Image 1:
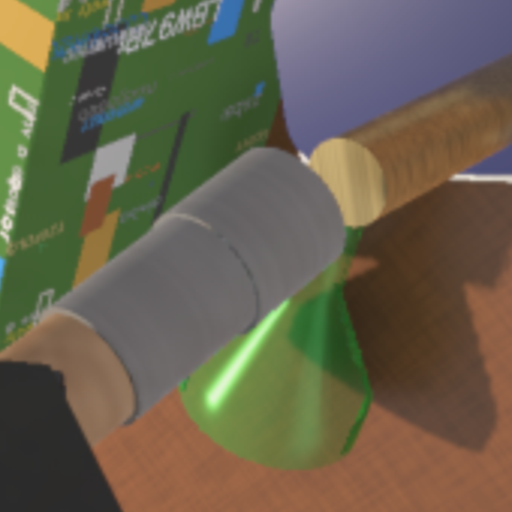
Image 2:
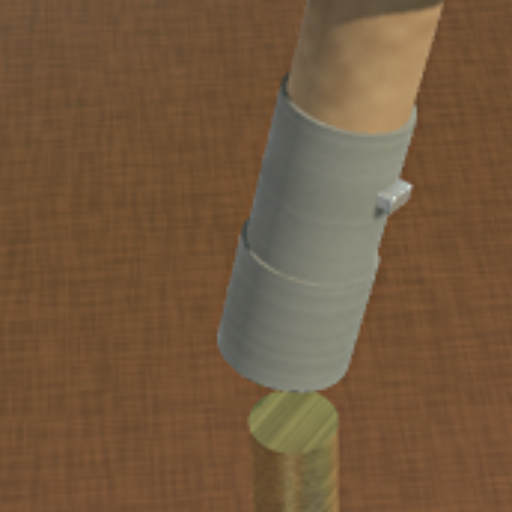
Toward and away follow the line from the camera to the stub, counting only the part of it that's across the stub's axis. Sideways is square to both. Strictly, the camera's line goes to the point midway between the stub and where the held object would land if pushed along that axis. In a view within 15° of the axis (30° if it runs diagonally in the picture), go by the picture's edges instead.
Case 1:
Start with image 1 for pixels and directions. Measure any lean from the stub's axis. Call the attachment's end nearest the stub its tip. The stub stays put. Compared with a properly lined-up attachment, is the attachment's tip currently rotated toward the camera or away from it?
The tip is rotated 12.0° toward the camera.
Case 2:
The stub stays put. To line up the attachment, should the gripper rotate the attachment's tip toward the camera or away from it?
Rotate the tip 12.0° away from the camera.
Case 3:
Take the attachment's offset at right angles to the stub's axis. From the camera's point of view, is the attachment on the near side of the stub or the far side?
The near side.
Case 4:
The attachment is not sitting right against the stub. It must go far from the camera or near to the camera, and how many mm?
Far from the camera, by 1.1 mm.
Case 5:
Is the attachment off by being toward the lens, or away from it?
Toward the lens, 1.1 mm.
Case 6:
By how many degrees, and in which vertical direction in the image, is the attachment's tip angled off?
9.1° up
